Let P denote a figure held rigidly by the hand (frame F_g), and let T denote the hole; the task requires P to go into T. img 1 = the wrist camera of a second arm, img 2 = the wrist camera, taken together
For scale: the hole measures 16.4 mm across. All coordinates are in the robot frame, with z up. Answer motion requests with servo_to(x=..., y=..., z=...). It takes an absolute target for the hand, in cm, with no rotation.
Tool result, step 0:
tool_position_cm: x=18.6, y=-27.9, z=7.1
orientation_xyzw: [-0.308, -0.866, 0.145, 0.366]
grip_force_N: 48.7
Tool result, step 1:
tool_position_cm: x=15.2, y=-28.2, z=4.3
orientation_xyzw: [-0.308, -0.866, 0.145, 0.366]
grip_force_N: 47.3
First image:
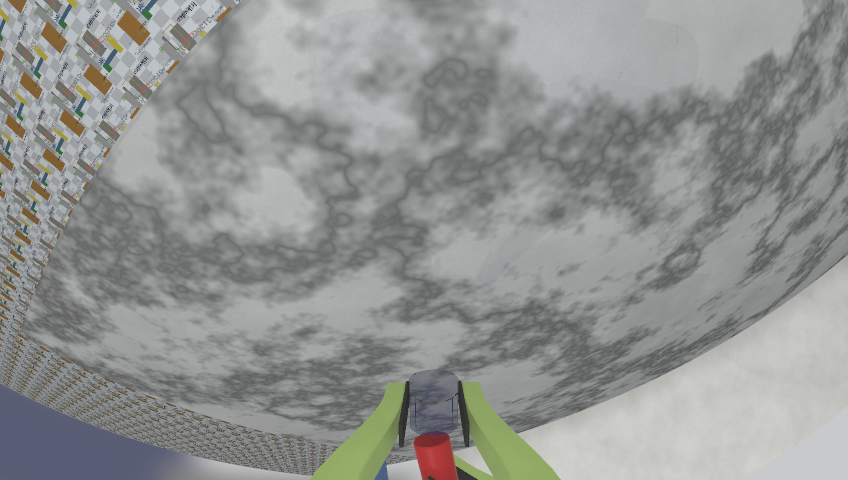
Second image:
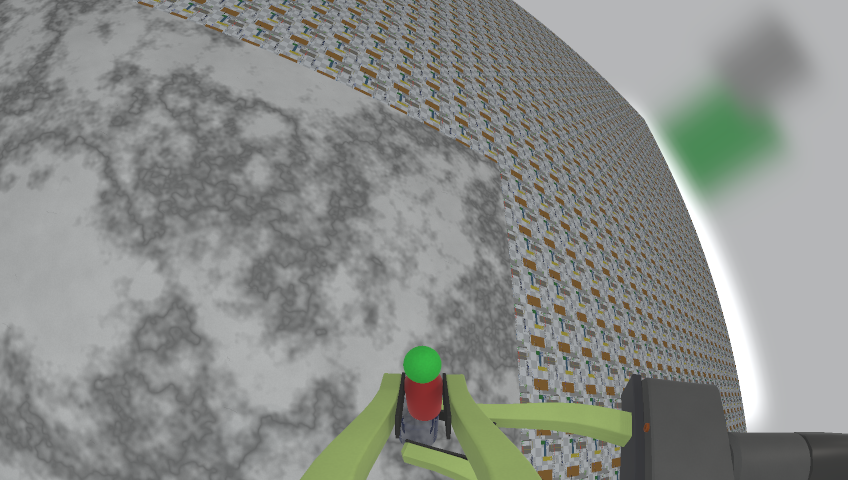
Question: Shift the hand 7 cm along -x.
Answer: servo_to(x=8.2, y=-28.2, z=4.3)

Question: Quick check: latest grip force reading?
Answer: 47.3 N

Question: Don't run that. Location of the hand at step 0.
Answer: x=18.6, y=-27.9, z=7.1
